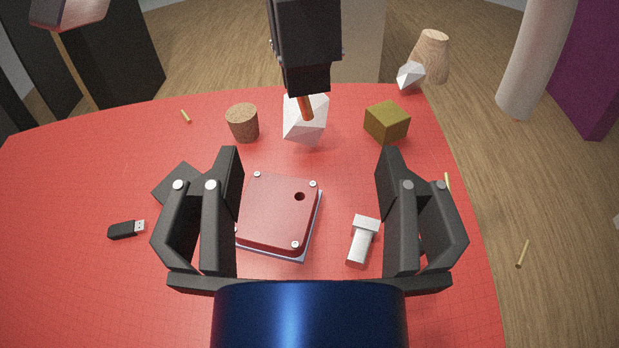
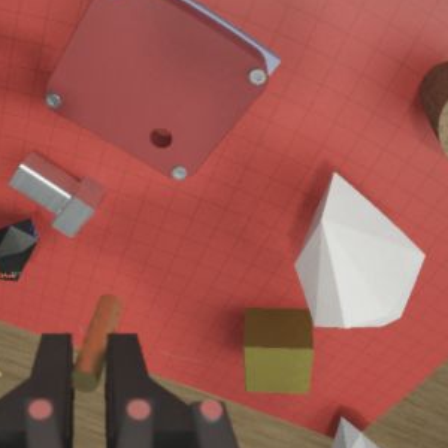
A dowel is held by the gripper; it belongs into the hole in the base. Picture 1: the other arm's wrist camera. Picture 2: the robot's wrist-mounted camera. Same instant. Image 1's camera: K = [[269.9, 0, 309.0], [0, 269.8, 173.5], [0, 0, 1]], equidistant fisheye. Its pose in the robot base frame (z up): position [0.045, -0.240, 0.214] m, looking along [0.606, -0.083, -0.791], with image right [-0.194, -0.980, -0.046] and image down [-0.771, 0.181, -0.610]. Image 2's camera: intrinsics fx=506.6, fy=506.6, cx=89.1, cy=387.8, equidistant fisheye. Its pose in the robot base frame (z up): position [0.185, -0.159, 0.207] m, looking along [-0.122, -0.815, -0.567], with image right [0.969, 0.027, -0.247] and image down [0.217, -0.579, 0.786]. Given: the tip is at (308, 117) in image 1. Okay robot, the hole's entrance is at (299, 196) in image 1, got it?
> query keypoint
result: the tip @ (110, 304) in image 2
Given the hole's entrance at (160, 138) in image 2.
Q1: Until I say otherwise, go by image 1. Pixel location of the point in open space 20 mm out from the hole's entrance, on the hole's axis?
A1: (297, 182)
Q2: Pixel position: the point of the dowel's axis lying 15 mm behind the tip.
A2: (302, 98)
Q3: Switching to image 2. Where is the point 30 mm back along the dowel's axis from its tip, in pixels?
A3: (85, 375)
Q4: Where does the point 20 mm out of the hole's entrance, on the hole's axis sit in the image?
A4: (152, 161)
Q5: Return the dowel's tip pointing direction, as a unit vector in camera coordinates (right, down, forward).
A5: [0.22, -0.68, 0.70]
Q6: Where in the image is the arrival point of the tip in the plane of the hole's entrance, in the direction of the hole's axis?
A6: (156, 163)
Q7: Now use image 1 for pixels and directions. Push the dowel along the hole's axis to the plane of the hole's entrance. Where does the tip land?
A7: (313, 194)
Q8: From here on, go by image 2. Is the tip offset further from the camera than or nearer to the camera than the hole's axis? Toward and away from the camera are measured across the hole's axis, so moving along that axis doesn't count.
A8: further
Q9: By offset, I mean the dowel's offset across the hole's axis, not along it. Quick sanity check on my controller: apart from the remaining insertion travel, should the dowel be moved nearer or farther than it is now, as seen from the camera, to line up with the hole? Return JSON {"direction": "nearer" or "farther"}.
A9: {"direction": "nearer"}
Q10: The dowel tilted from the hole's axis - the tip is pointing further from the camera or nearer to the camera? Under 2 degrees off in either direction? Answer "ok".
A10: further
